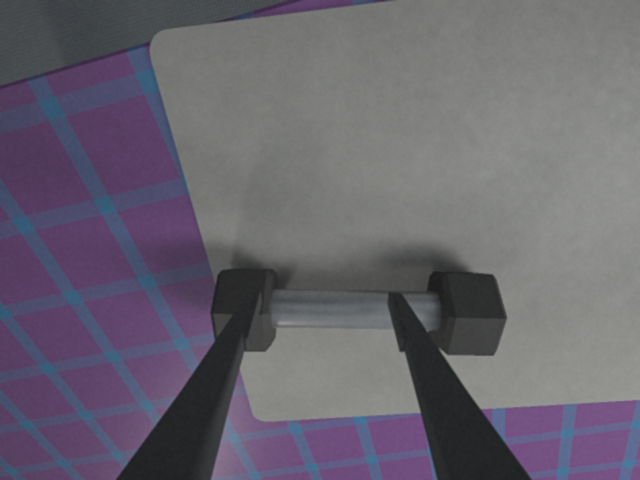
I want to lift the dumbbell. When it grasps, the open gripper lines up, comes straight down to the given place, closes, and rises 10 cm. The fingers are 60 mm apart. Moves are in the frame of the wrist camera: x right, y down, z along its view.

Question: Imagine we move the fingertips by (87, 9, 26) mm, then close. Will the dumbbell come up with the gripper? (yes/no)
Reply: no
